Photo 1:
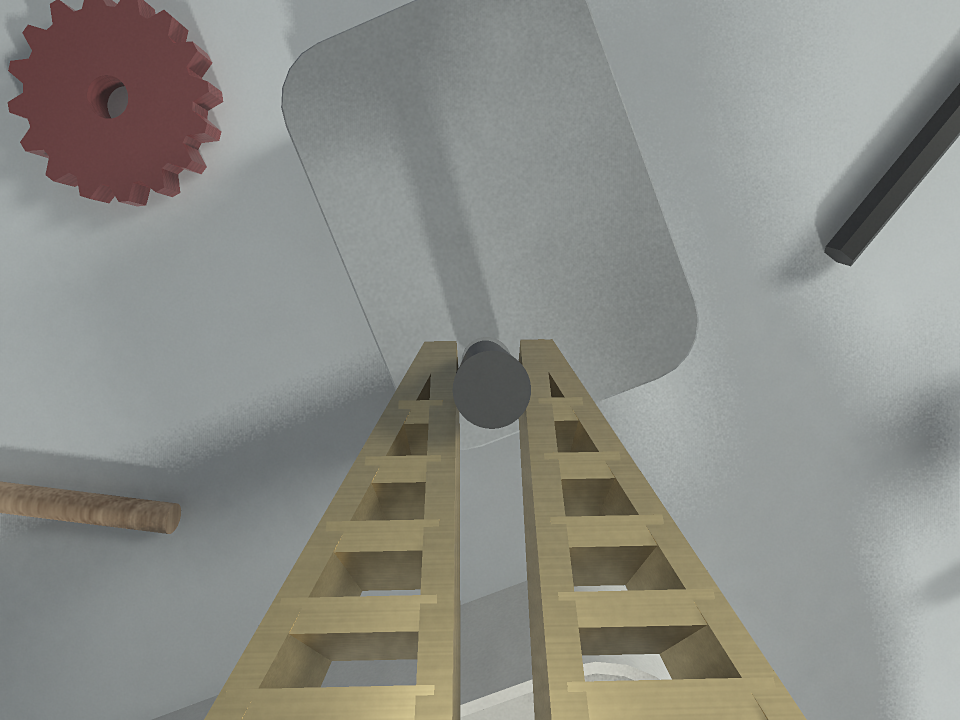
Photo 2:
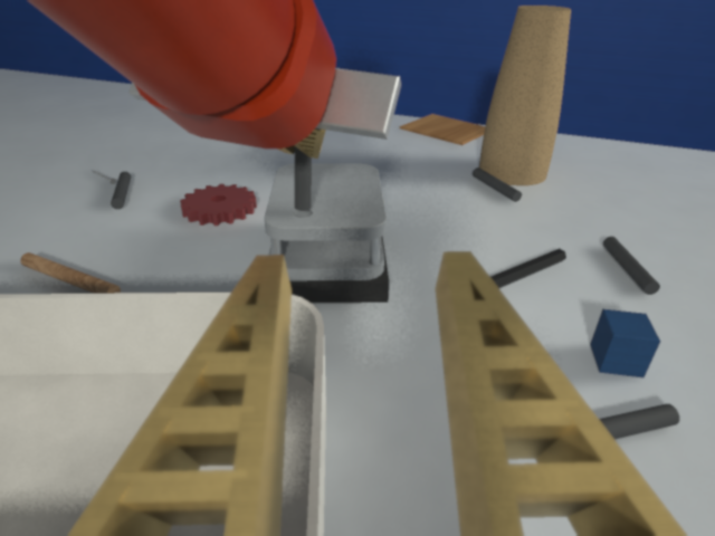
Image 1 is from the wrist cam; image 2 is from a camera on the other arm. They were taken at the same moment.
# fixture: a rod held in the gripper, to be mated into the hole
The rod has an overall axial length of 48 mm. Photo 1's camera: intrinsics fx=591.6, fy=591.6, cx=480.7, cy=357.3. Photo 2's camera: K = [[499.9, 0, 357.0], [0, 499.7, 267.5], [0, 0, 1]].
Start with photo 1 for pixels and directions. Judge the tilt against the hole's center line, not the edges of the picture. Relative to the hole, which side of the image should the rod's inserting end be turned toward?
Right
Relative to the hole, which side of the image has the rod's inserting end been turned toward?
Left
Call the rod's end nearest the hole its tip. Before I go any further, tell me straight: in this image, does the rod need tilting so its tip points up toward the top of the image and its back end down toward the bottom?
Yes
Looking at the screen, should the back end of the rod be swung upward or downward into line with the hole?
downward
